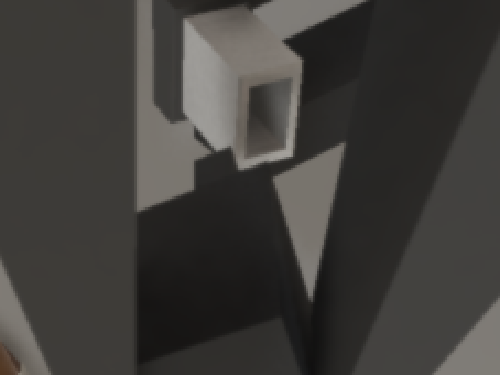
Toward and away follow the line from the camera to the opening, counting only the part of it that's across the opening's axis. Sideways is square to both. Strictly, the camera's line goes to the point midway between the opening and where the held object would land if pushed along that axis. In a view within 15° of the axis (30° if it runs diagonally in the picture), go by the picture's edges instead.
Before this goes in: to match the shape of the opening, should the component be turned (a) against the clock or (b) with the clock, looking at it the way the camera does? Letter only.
b
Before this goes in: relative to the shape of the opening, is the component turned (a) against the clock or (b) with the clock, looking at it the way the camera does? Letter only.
a
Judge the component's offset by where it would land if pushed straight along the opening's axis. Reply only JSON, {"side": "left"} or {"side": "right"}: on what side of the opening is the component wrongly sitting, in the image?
{"side": "left"}
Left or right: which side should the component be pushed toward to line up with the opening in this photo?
right
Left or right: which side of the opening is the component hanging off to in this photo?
left
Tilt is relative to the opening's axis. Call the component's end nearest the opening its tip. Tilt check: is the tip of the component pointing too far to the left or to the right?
right
